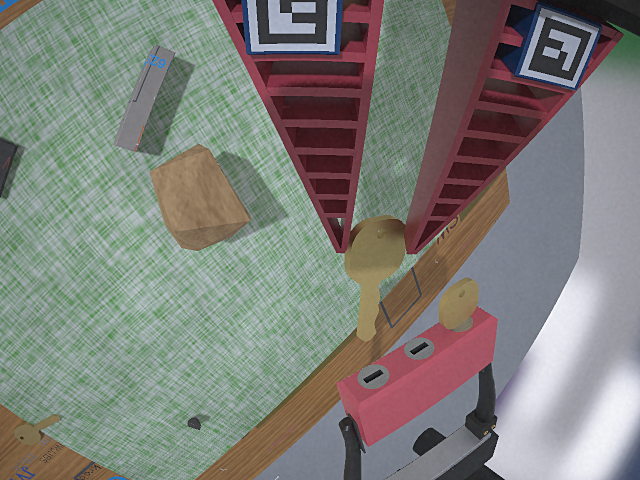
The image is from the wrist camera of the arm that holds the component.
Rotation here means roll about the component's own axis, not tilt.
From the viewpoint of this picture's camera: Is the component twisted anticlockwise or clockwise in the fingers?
Anticlockwise

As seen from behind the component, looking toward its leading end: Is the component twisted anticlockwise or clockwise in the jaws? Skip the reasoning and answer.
Anticlockwise

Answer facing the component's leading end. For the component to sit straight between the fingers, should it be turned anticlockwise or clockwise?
Anticlockwise

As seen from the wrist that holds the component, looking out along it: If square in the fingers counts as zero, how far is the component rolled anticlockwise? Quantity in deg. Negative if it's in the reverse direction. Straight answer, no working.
27
